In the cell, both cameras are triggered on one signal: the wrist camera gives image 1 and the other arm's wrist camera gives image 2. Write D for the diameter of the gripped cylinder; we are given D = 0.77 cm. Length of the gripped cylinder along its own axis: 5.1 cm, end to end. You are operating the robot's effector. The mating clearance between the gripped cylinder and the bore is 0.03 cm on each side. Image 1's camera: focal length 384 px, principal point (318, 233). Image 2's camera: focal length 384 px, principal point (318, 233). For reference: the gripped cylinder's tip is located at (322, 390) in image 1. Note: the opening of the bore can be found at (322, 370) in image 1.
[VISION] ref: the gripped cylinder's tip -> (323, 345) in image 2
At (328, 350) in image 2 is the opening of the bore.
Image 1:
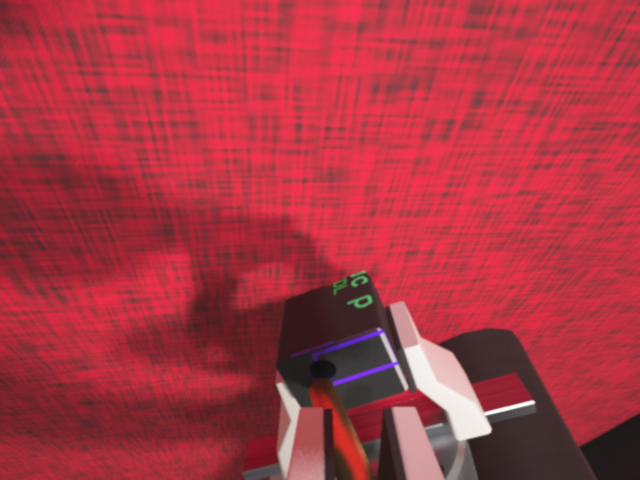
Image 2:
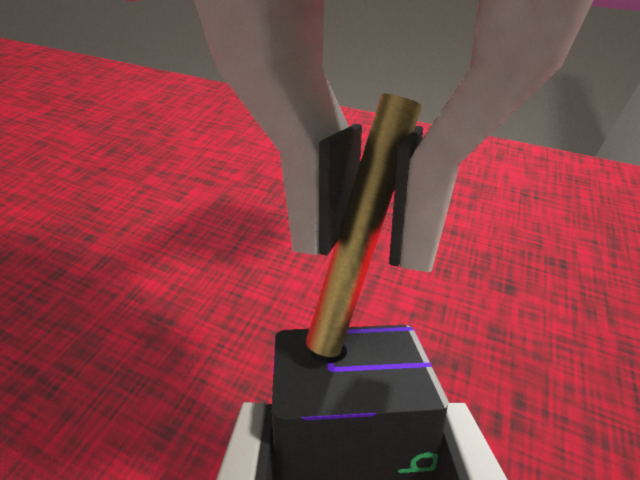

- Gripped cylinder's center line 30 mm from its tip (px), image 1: (352, 470)
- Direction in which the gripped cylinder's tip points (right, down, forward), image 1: [-0.21, -0.18, 0.96]
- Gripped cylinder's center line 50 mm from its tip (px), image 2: (399, 107)
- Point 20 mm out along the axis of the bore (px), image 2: (329, 271)
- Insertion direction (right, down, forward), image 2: [0.00, 0.92, 0.39]
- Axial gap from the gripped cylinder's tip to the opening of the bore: 4 mm
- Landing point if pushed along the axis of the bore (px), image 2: (323, 360)
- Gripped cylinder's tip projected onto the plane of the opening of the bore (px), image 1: (322, 380)
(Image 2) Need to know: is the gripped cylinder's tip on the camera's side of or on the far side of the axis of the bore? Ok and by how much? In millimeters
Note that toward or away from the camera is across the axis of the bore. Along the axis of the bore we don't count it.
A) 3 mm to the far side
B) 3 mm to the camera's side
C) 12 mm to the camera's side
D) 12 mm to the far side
B
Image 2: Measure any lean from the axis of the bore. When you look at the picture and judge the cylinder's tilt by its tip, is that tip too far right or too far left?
The tip is too far left.
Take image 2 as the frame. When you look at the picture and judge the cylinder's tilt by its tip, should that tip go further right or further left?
The tip should go further right.
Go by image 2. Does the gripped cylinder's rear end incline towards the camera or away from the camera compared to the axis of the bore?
Away
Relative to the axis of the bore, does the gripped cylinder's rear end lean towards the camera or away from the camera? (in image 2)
Away
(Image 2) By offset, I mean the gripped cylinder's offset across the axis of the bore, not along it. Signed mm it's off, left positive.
1 mm
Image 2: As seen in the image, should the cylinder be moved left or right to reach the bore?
Right
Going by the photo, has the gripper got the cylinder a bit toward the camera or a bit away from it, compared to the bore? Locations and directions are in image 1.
A bit away from the camera, 4 mm.
